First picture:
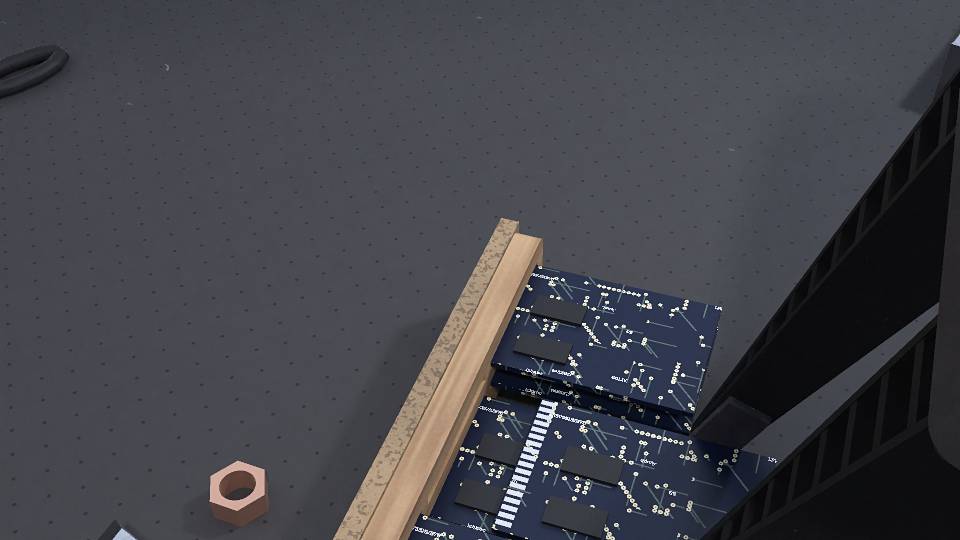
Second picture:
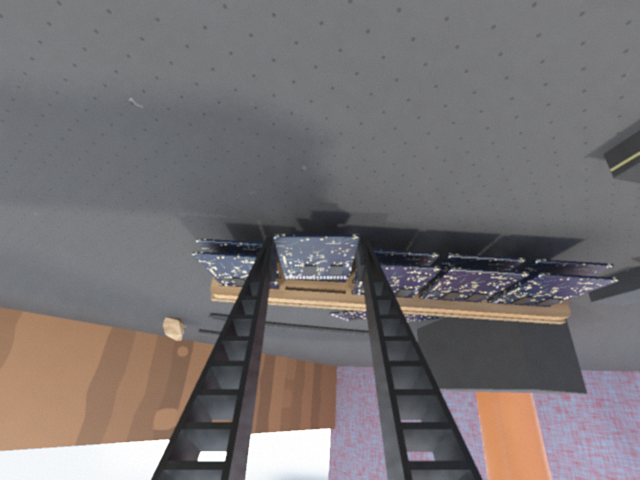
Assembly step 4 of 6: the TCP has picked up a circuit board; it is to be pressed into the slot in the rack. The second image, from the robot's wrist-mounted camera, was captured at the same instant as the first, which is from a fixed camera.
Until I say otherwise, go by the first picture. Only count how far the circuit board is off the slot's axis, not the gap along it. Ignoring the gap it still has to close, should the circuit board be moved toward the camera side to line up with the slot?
Yes
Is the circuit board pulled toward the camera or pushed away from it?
pushed
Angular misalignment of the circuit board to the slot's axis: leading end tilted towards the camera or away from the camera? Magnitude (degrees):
0°
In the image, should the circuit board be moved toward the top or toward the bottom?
Top
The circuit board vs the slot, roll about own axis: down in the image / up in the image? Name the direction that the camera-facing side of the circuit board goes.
Down
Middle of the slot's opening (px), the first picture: [458, 435]
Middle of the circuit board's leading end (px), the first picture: [517, 462]
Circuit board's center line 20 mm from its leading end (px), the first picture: [602, 485]
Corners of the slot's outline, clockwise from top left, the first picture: [485, 372], [485, 380], [428, 504], [427, 496]
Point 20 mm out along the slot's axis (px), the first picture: [541, 458]
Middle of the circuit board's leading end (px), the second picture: [316, 277]
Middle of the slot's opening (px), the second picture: [315, 289]
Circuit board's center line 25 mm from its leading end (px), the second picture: [316, 261]
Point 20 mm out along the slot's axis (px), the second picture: [315, 279]
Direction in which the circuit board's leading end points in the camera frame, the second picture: [0.00, 0.44, 0.90]
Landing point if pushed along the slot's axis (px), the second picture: [316, 285]
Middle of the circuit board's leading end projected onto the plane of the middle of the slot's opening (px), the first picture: [457, 445]
